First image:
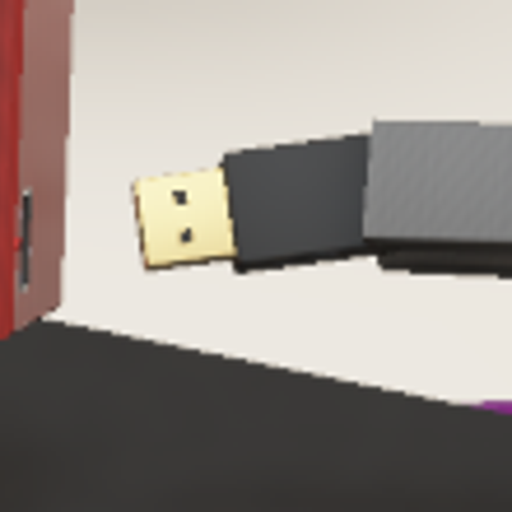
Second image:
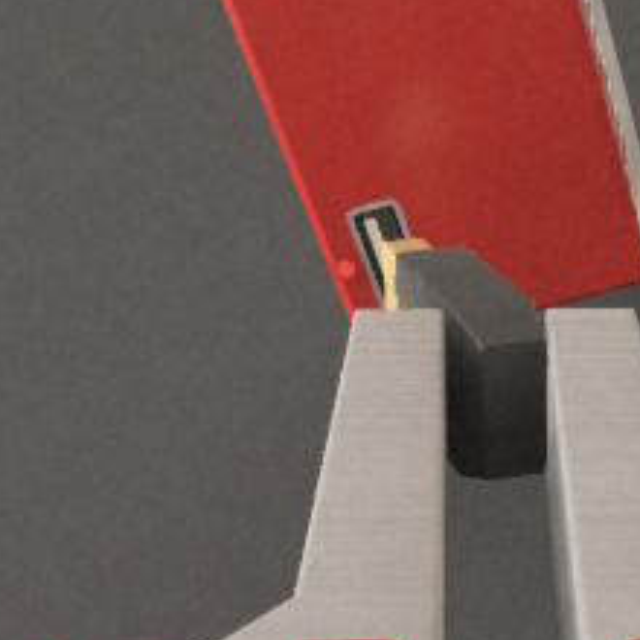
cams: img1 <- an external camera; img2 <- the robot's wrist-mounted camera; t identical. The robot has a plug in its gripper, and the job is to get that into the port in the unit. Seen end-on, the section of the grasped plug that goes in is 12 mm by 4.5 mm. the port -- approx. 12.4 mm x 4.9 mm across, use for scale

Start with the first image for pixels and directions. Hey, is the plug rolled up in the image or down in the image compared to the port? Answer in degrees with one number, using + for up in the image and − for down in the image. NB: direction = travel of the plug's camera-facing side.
17

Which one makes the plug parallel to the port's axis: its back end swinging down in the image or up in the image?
Down

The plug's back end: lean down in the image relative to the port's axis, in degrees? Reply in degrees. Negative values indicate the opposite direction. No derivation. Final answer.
-10

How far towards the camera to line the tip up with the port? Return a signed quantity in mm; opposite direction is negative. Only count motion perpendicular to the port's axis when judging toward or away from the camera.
2.8

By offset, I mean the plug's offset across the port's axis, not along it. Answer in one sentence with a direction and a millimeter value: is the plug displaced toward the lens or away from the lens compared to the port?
It is displaced 2.8 mm away from the lens.

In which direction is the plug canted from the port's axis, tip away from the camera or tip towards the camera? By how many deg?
18° towards

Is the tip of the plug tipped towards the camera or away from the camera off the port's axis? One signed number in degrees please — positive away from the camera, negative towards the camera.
-18

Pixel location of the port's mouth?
(25, 240)

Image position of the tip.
(138, 226)

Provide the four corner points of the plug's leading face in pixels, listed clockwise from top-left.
(134, 179), (147, 266), (143, 273), (130, 186)

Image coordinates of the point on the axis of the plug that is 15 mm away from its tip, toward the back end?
(250, 211)

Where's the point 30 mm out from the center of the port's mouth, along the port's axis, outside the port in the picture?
(248, 249)

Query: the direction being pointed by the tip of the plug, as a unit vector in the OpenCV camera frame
[-0.99, 0.13, 0.03]

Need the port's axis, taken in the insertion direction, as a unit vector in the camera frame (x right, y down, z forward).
[-0.95, -0.08, 0.31]

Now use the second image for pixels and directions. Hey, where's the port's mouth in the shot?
(389, 256)

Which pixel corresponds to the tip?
(405, 294)

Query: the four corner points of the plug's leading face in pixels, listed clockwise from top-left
(381, 241), (423, 237), (428, 346), (388, 350)

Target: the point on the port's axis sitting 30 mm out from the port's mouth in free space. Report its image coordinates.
(379, 394)

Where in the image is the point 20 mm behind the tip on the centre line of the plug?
(454, 346)

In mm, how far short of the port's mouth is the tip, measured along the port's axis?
14.7 mm

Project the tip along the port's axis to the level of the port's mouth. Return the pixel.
(408, 233)

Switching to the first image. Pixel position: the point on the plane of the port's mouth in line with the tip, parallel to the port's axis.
(30, 221)

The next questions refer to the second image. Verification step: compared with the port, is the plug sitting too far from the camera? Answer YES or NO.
NO

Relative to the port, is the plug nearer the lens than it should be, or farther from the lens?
Nearer
